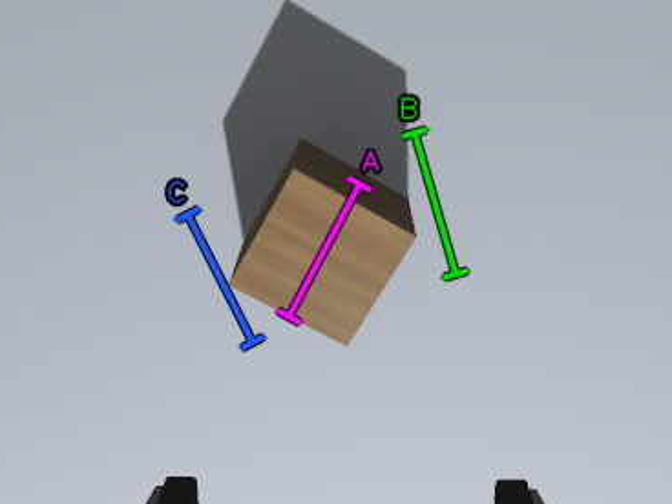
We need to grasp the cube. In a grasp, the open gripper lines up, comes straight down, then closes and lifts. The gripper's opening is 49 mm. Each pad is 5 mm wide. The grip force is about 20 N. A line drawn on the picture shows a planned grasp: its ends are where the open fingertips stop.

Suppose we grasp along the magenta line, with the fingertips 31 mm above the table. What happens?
It's held firmly, and lifts cleanly.
